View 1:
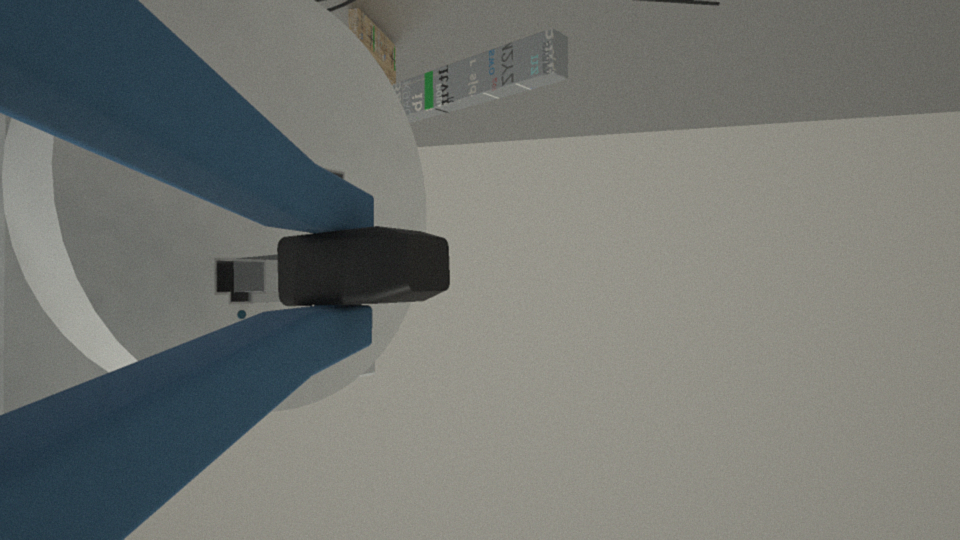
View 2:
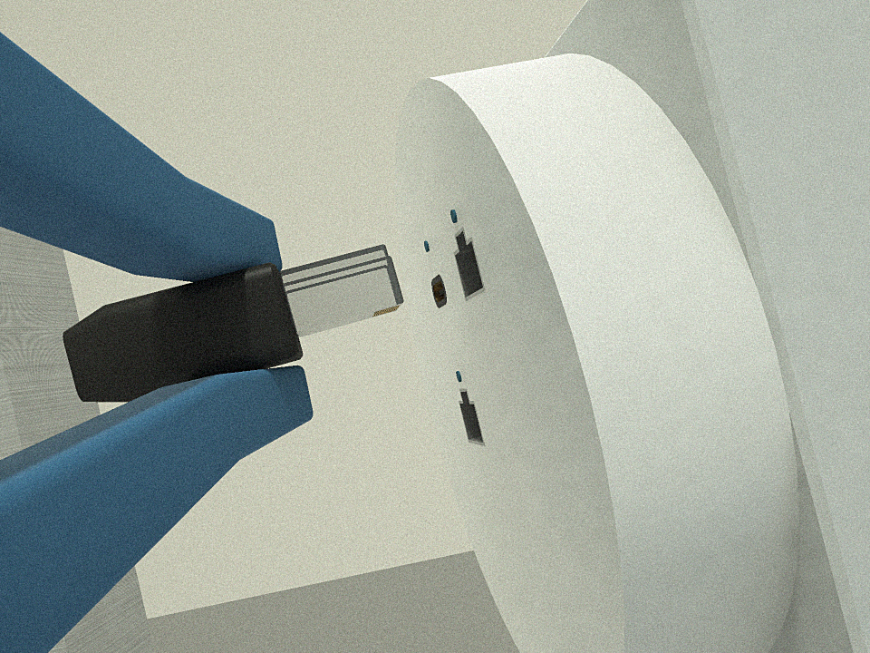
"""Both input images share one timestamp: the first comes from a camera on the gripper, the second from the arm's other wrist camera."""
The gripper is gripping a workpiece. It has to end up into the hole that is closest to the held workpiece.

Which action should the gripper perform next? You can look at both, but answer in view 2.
Tilt the workpiece's back end 2.3° up in the image and 3.1° toward the camera, pivoting on its tip. Shift the workpiece 4.4 mm away from the camera. Then push it straight in.

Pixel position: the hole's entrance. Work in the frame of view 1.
[241, 276]

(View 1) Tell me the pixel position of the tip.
[257, 275]

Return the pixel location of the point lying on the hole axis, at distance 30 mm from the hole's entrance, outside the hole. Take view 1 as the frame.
[335, 274]

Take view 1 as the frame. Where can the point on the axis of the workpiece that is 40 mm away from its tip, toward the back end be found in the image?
[416, 264]

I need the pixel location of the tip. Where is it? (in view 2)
[394, 284]

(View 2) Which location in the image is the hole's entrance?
[468, 270]

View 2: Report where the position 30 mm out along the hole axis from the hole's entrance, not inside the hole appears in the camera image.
[267, 315]

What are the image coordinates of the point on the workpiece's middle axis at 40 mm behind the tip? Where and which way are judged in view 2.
[106, 361]

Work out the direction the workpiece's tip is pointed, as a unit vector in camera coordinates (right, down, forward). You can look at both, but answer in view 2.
[0.95, -0.27, 0.14]

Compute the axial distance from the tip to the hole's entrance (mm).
12.0 mm

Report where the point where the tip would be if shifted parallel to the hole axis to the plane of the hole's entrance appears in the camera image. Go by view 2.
[475, 266]

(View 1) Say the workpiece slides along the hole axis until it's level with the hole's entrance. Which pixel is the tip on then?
[222, 276]

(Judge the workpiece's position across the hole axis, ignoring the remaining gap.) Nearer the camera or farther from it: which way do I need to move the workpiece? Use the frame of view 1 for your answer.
Farther from it.

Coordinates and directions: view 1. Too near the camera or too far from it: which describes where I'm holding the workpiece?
Too near the camera.
